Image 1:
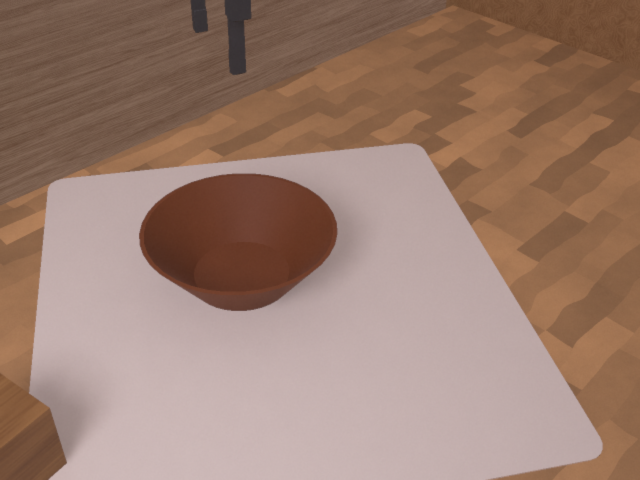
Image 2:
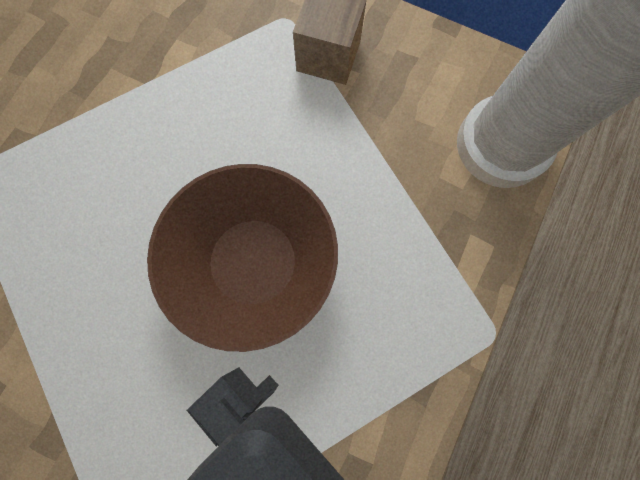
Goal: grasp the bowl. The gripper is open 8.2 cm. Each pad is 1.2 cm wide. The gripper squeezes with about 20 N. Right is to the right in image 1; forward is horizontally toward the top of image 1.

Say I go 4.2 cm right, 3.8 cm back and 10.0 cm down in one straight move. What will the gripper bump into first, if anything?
The bowl
